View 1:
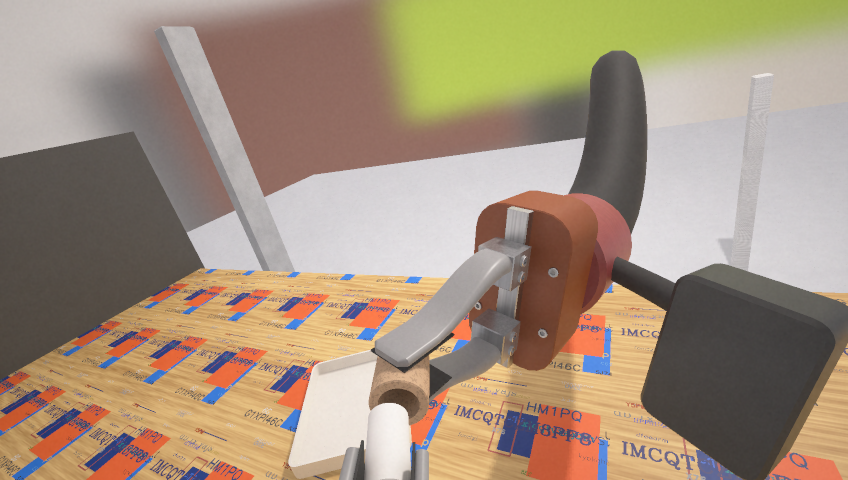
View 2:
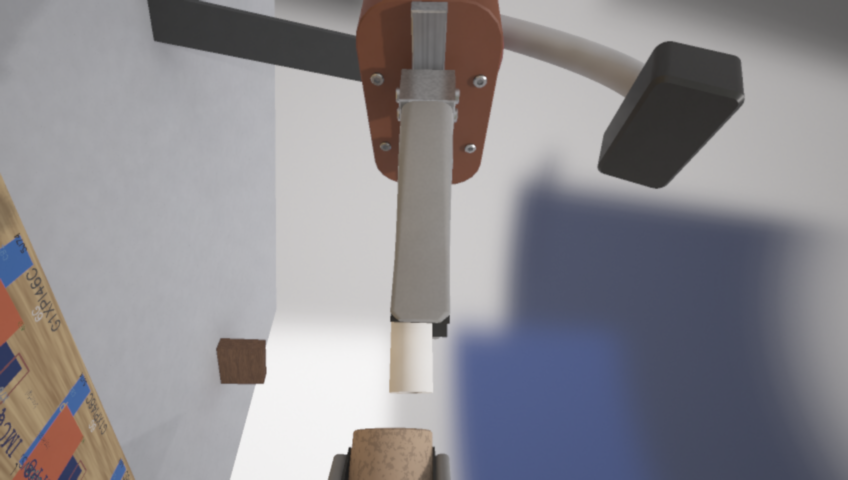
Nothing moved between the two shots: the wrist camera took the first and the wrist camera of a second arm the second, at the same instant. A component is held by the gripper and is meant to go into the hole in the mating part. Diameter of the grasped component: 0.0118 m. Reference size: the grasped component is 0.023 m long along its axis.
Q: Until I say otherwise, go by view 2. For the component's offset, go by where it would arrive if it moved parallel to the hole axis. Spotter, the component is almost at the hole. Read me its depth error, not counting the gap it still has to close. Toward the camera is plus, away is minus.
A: -2.1 mm
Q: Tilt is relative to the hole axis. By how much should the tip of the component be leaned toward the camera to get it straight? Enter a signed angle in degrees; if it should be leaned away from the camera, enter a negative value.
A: 6°
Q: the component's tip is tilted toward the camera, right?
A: no
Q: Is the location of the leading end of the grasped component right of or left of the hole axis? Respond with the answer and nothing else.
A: Right
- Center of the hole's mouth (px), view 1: x=398, y=405
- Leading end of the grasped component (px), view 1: x=388, y=418
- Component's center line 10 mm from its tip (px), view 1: x=388, y=448
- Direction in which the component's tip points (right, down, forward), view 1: [-0.08, -0.37, 0.92]
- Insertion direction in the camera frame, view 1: [0.02, -0.36, 0.93]
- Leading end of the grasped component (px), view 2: x=410, y=392
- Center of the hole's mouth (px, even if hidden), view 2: x=392, y=430
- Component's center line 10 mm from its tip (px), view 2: x=411, y=353
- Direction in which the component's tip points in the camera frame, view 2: [0.01, 0.90, -0.43]
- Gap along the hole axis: 0.91 cm
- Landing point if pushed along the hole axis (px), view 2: x=410, y=431
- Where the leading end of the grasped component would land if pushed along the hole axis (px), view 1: x=391, y=394
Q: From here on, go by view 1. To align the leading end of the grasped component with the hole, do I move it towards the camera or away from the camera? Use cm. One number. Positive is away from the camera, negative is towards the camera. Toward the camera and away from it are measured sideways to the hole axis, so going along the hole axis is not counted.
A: +0.40
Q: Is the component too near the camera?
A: Yes
